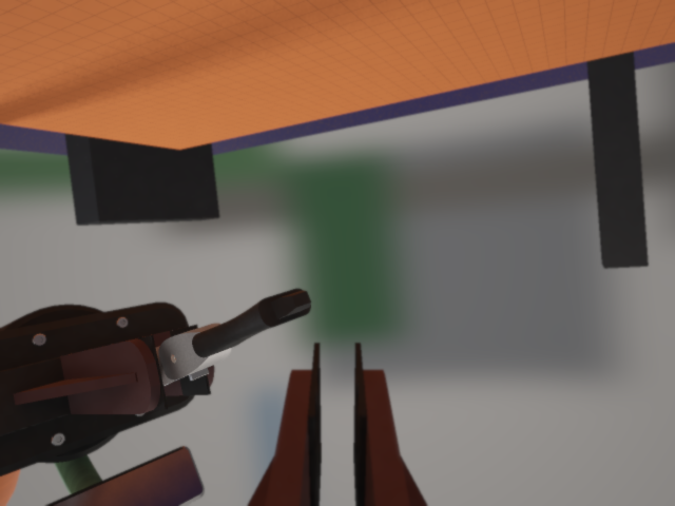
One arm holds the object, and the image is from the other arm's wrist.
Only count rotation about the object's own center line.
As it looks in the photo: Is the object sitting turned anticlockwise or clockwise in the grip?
Anticlockwise
